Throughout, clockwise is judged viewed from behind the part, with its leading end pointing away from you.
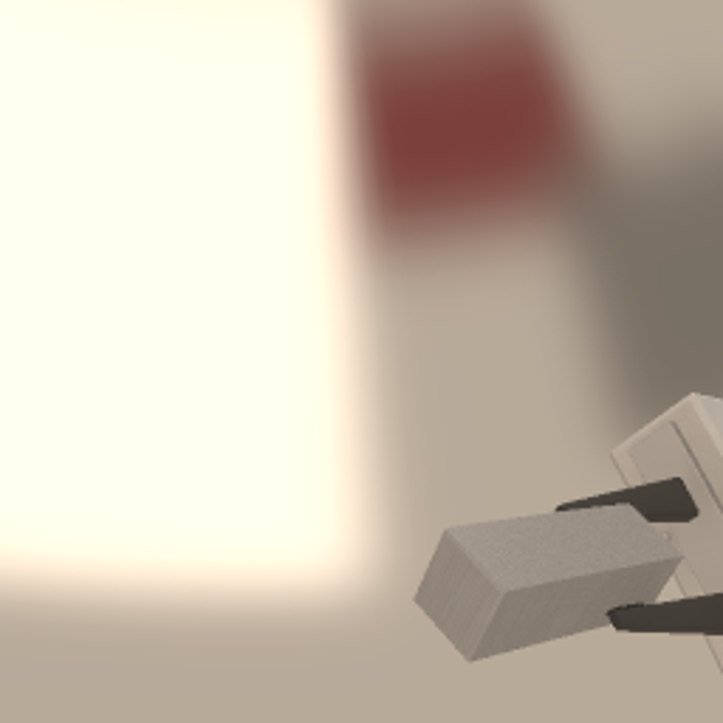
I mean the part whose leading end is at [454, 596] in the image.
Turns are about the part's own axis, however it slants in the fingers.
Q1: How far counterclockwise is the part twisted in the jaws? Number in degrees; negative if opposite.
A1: -21
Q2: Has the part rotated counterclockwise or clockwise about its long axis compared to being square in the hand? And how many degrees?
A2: 21° clockwise
